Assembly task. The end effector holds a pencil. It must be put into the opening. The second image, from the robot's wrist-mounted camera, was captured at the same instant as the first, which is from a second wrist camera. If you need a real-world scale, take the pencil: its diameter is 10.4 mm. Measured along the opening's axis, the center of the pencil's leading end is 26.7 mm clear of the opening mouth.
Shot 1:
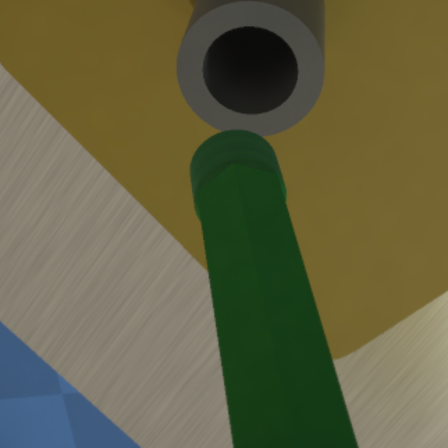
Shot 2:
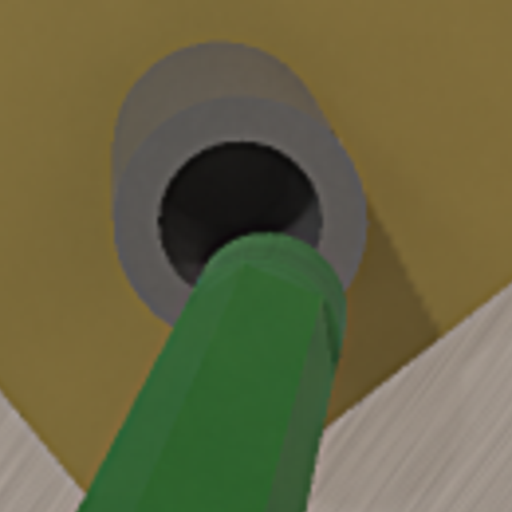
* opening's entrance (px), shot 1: (250, 71)
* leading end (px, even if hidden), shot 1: (233, 165)
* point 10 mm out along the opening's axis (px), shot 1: (245, 99)
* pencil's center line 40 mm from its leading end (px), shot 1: (283, 392)
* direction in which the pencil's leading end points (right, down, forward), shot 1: [-0.19, -0.38, 0.90]
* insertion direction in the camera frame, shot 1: [0.00, -0.38, 0.93]
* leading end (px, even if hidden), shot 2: (271, 305)
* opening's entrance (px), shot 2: (240, 221)
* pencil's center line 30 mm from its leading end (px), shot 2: (214, 464)
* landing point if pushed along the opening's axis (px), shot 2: (243, 209)
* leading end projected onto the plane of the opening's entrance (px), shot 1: (248, 77)

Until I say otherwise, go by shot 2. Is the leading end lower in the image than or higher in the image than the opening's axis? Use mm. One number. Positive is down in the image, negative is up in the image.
-1.1

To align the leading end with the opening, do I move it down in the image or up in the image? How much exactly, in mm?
down, 1.1 mm

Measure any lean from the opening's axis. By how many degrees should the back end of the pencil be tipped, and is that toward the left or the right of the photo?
11°, toward the right.

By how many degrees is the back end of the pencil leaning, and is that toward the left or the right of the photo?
11°, toward the left.
